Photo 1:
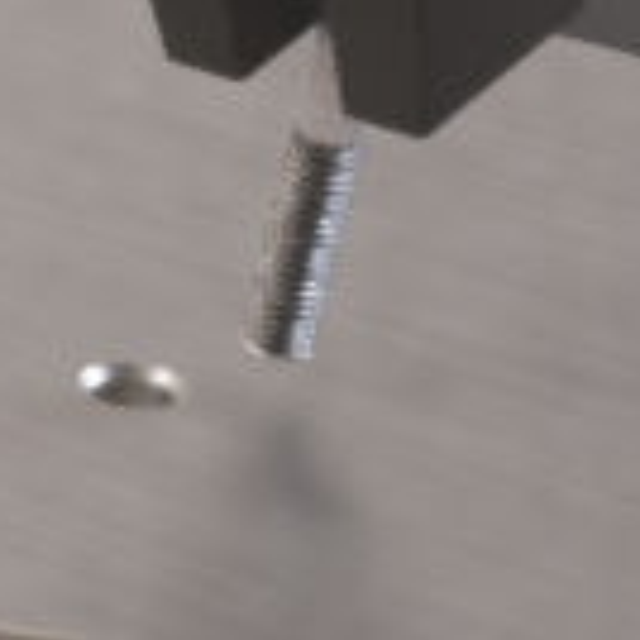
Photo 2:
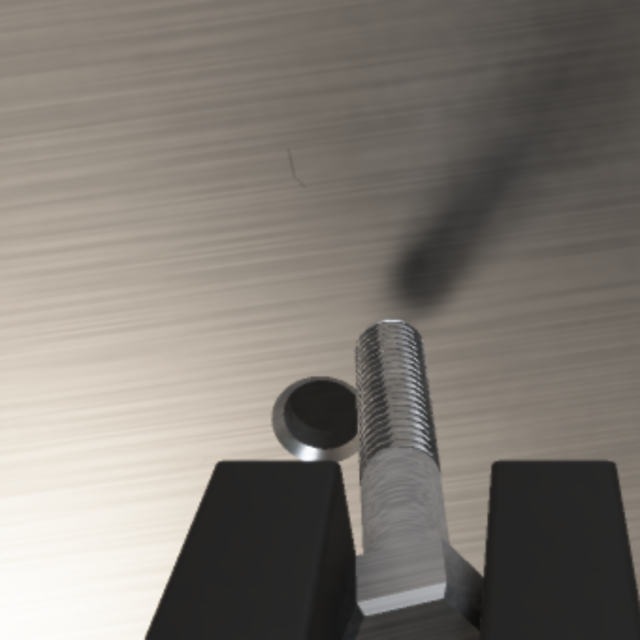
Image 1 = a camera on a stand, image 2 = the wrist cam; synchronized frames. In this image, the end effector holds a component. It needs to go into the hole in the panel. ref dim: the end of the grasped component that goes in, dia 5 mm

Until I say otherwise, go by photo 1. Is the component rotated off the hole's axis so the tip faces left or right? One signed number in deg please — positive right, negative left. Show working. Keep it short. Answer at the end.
Tip at (276, 344)
10 mm back along its center line: (309, 217)
If it were straight, that would be at (293, 208)
The difference has a component of 15.8 px right
At about 15.35 px/mm, that's 15.8 / 15.35 = 1.0 mm
Its tail end leans asin(1.0 / 10) = 6° that way, so its tip points left
=> -6

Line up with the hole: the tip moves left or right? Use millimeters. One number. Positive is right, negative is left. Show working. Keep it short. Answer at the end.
Tip at (276, 344), hole at (134, 386)
Gap along the axis ≈ 3.1 mm
Pushed straight in, it lands at (271, 386)
Its miss has a component of 136.6 px right
Scale that way ≈ 14.95 px/mm
Offset = 136.6 / 14.95 = 9.1 mm
=> -9.1

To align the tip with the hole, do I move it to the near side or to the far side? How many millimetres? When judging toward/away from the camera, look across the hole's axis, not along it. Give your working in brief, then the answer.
Photo 1: tip at (276, 344), hole at (134, 386)
Photo 2: tip at (389, 348), hole at (321, 420)
Let g be the gap along the axis, d the offset away from photo 1's camera, and s the offset to the right in photo 1
s ≈ 9.1 mm
In photo 1 it looks 3.8 mm out along the axis: 0.91 g + 0.41 d - 0.01 s = 3.8
In photo 2 it looks 3.3 mm across the axis (right is positive): -0.82 d + 0.58 s = 3.3
Solving: g = 3.2 mm, d = 2.4 mm
=> 2.4 mm to the near side

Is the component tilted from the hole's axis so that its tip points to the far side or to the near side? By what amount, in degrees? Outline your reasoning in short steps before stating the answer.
If it were straight, the component would be seen about 67° from end-on
It's seen about 62° from end-on
Its tail end leans 67 - 62 = 5° to the near side, so its tip points to the far side
=> 5° to the far side

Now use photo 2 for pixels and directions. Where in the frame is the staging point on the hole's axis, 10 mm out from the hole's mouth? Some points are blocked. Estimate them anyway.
(300, 498)

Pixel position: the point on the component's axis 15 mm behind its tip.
(399, 467)

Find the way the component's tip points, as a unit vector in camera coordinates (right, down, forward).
[-0.18, -0.31, 0.93]

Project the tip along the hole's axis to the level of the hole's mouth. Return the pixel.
(393, 327)
